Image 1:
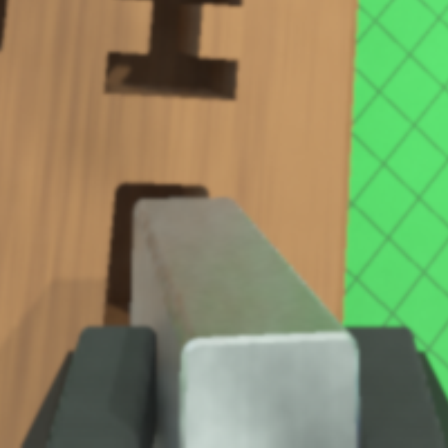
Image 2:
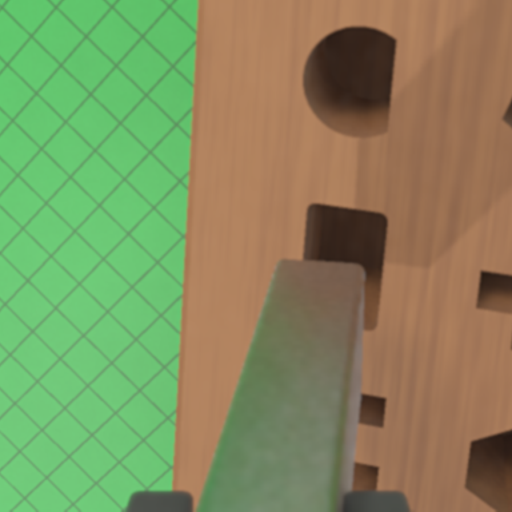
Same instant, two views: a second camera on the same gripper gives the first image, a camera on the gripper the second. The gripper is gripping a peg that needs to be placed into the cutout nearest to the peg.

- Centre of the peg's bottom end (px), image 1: (184, 286)
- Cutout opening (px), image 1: (157, 264)
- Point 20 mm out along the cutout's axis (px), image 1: (179, 302)
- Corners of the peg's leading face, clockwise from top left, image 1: (133, 199), (236, 196), (236, 375), (129, 380)
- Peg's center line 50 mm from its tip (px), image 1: (248, 440)
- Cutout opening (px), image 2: (342, 267)
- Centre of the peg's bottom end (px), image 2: (319, 325)
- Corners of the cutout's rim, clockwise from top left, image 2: (307, 201), (389, 213), (376, 332), (297, 318)
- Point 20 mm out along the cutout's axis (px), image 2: (323, 328)
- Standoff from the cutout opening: 17.2 mm
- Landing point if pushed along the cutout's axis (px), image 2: (335, 272)
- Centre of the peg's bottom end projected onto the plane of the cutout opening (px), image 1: (164, 255)
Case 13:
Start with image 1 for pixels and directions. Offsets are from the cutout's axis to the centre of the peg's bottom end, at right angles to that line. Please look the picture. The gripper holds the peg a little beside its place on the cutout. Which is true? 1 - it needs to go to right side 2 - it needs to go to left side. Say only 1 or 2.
2
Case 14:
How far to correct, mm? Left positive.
1.0 mm
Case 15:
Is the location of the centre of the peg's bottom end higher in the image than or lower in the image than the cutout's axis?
Higher
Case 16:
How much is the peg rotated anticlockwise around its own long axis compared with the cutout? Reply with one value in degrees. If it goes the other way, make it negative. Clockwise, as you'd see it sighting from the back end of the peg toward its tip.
+4
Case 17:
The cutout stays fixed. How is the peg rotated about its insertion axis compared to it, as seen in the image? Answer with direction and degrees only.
counterclockwise 4 degrees
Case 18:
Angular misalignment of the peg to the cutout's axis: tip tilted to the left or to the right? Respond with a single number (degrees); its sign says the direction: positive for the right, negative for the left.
+3
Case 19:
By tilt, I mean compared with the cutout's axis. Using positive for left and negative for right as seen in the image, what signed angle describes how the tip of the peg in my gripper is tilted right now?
-3°
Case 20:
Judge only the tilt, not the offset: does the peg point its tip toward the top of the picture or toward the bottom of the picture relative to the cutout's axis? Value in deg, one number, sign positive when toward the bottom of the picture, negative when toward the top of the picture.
0
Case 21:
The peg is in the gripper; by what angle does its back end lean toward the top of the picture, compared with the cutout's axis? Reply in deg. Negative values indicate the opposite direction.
0
